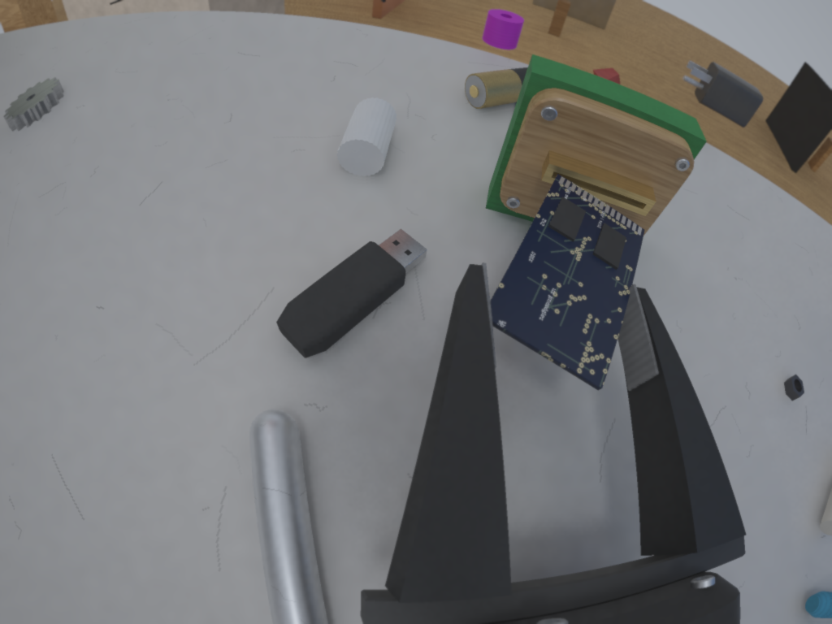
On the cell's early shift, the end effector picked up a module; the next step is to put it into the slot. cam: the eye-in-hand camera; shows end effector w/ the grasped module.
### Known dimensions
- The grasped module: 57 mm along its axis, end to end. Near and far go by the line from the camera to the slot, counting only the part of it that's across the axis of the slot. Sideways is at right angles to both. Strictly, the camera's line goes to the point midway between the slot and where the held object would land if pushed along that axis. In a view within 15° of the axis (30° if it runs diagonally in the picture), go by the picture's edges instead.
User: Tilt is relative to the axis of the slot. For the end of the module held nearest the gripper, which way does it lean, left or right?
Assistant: left
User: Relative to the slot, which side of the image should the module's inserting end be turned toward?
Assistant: Left
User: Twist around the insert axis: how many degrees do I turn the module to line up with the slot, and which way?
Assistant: 4°, counterclockwise
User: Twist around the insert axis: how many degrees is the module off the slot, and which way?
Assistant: 4°, clockwise
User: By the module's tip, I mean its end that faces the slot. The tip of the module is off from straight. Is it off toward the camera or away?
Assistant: away
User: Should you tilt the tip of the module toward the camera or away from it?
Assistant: toward
